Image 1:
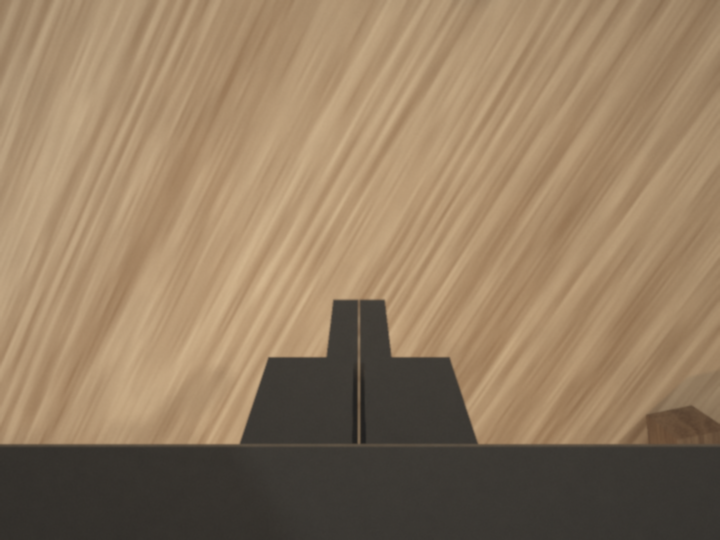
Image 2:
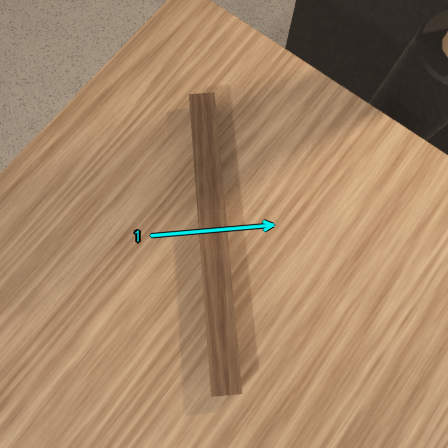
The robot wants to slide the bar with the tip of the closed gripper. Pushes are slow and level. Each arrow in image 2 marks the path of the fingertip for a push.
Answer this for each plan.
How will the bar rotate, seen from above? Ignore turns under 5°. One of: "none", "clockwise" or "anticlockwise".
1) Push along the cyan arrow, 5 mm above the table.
clockwise
